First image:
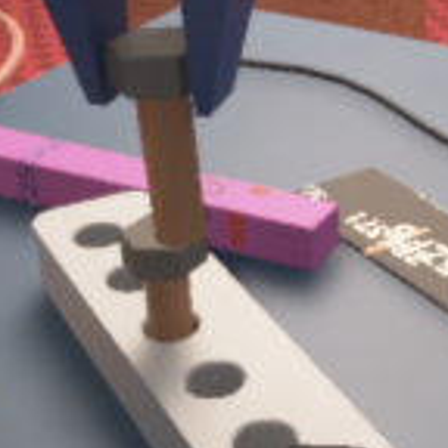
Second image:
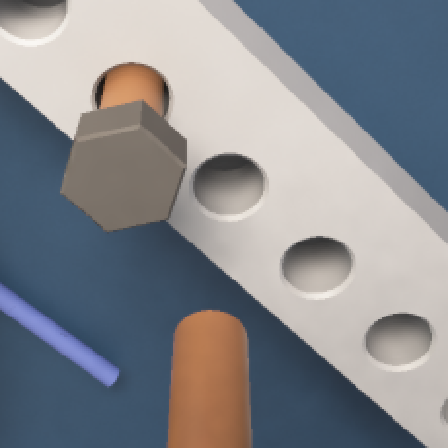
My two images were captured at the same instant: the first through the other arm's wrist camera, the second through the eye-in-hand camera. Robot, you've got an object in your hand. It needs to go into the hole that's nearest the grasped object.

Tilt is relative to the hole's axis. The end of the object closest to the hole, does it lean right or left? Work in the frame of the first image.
It leans right.
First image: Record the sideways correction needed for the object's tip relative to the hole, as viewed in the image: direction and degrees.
Left, 2°
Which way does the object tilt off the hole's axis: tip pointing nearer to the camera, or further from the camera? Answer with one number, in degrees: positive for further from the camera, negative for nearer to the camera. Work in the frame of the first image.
-1
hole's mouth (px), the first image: [214, 378]
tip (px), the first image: [181, 234]
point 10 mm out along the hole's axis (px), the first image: [211, 340]
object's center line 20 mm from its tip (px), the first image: [168, 142]
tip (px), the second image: [210, 339]
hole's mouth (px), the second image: [228, 187]
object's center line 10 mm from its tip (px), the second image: [210, 396]
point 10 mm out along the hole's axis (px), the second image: [231, 221]
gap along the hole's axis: 35.7 mm
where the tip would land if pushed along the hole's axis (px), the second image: [204, 193]
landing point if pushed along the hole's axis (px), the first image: [193, 379]
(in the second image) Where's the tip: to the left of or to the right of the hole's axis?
left
